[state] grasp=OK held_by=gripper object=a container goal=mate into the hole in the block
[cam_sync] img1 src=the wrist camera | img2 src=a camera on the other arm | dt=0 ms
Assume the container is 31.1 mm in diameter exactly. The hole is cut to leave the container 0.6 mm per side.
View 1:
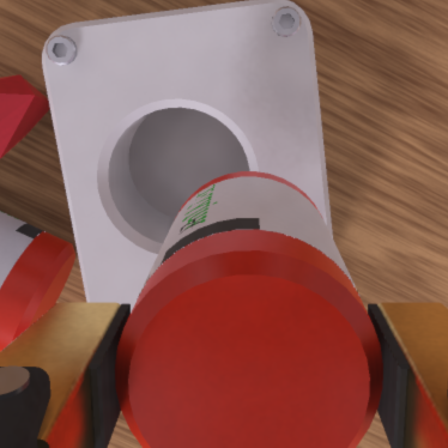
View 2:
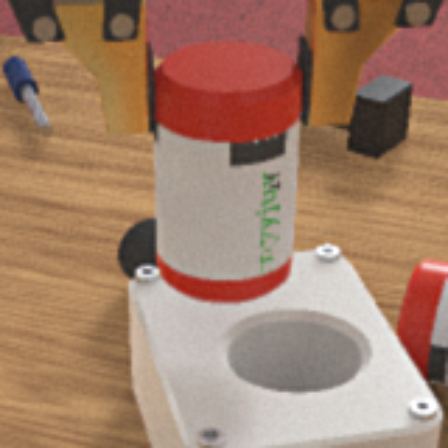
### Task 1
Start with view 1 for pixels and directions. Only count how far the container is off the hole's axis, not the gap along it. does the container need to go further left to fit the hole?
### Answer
yes
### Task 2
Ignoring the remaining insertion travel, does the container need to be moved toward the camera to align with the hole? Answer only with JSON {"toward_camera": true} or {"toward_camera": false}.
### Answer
{"toward_camera": true}
